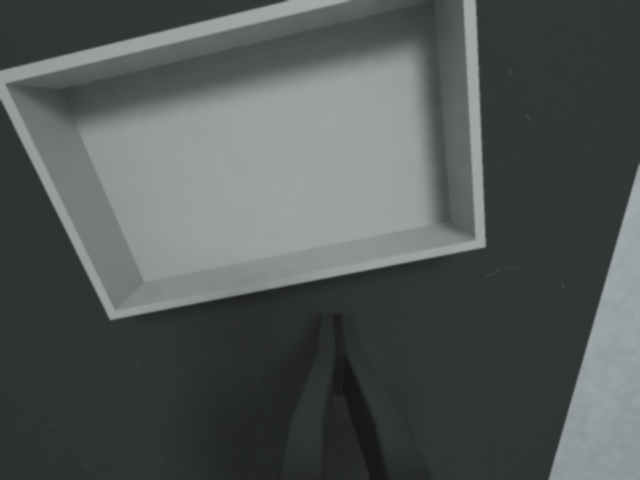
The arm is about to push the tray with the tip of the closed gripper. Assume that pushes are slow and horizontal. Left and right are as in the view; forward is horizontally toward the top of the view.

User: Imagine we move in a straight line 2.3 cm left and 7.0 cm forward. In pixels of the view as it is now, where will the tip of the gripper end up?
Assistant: (287, 200)

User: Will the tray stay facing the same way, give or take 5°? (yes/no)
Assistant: yes

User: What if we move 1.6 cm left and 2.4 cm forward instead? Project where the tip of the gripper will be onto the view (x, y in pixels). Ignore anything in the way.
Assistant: (303, 291)
